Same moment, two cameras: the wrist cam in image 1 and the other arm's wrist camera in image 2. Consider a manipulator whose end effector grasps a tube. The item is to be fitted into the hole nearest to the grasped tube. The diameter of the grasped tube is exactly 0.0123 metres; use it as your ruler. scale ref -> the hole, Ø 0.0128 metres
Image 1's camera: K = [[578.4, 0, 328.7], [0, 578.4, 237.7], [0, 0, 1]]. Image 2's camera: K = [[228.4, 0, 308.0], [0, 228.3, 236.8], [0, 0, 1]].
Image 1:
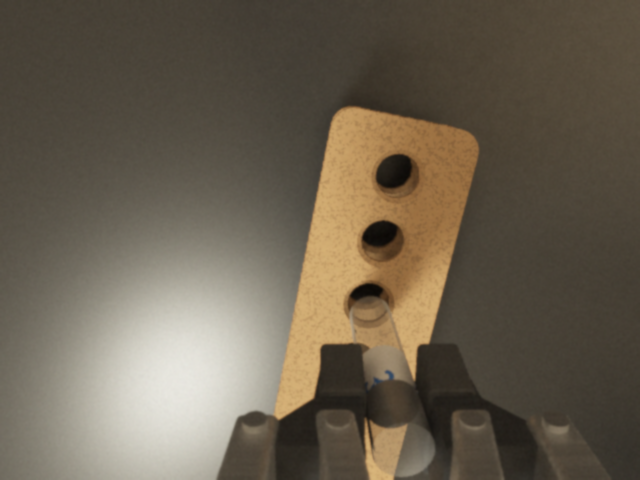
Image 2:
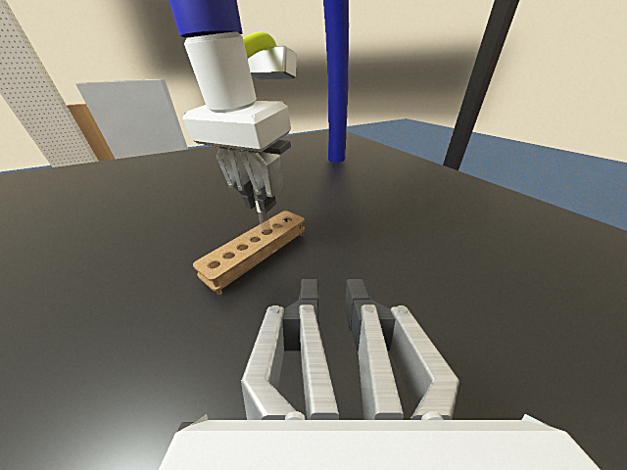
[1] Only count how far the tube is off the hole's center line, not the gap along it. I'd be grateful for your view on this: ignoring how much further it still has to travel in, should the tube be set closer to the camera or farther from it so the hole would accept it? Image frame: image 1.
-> closer
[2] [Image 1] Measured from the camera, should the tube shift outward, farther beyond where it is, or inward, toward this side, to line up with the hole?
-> Inward
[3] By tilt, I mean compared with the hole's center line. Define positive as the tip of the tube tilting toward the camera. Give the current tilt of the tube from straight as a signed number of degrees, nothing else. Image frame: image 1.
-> 3
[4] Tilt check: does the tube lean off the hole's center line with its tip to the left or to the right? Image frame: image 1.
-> Left
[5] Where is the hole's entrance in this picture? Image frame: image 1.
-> [368, 304]
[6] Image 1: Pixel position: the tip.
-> [369, 314]
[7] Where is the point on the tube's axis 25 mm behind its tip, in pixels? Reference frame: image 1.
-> [380, 355]
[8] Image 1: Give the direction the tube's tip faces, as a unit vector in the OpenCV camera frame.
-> [-0.04, -0.29, 0.96]
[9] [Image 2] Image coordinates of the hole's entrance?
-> [267, 231]
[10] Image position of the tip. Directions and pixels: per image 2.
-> [265, 229]
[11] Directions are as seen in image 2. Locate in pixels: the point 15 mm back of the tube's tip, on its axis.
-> [264, 220]
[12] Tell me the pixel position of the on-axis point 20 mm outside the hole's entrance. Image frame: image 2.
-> [264, 218]
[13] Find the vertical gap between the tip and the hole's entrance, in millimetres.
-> 4
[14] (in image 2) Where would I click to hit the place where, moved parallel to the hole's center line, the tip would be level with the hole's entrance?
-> [266, 232]
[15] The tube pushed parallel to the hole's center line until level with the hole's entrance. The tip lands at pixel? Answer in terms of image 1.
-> [369, 309]
